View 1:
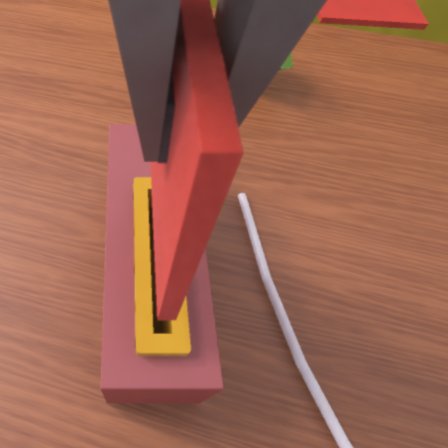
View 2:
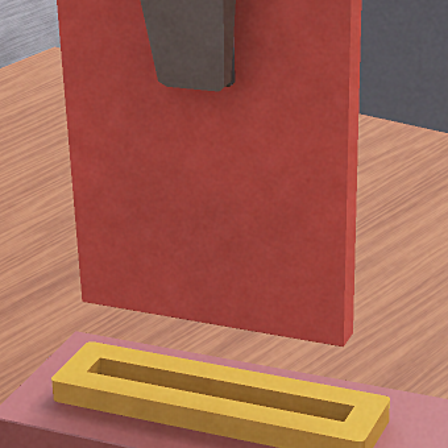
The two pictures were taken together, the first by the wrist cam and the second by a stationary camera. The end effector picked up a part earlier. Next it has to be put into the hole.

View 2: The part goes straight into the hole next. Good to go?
Yes. It's lined up and straight, so guide it straight in.

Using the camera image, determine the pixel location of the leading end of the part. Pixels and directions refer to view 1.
(161, 234)

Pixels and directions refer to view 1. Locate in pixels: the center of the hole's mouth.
(158, 253)

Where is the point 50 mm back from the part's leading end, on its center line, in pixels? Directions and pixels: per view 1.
(176, 150)

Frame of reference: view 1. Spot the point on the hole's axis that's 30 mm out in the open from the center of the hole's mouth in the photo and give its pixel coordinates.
(164, 217)

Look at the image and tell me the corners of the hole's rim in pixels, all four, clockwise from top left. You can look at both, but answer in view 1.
(147, 188), (162, 188), (172, 333), (153, 333)

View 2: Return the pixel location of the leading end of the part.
(213, 317)

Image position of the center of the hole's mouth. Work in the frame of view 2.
(216, 388)

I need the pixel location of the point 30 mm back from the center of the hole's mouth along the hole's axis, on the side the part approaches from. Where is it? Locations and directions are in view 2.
(212, 262)

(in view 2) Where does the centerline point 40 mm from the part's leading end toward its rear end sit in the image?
(207, 136)

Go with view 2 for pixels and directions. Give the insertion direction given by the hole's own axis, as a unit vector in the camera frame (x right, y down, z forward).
[0.06, 0.85, 0.53]

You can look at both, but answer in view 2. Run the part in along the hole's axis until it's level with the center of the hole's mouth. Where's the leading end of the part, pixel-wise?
(215, 388)

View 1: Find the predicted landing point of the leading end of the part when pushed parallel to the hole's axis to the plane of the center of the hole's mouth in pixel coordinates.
(158, 253)
